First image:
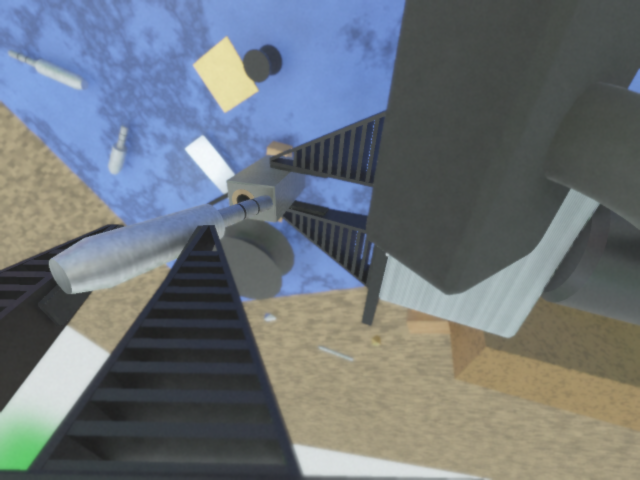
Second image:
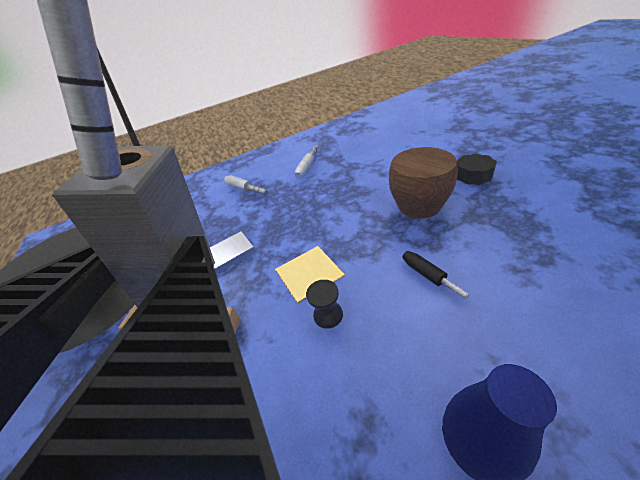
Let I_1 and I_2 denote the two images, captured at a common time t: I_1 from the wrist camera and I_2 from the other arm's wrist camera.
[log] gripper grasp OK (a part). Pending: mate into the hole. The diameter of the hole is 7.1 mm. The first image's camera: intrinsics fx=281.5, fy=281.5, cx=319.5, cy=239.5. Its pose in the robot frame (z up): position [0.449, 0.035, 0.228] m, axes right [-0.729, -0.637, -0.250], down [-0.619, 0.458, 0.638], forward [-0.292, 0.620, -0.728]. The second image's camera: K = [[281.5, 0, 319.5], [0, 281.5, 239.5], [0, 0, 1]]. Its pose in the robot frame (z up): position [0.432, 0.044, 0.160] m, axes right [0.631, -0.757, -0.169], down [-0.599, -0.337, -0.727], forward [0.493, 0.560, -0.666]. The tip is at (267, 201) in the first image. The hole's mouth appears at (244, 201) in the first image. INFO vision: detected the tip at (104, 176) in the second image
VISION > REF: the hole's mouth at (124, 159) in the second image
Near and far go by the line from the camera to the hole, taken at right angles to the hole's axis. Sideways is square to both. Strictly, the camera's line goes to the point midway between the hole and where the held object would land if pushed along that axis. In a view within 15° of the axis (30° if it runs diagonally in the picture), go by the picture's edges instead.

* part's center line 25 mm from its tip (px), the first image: (222, 218)
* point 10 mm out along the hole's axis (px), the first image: (232, 211)
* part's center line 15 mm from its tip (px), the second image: (85, 93)
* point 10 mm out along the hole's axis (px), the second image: (103, 115)
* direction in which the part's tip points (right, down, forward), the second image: [-0.12, 0.88, 0.46]
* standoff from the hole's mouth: 2 mm
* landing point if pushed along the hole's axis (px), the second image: (110, 185)
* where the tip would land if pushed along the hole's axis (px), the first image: (269, 199)
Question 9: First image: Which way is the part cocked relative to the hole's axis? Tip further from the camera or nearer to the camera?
nearer
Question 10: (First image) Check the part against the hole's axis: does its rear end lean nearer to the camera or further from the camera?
further
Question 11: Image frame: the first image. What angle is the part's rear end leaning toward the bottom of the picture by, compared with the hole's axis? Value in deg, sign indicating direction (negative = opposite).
-15.3
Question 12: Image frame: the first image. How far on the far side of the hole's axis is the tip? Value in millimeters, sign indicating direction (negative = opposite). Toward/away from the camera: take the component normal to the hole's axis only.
-10
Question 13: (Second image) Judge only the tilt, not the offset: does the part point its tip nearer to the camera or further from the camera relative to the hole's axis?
nearer
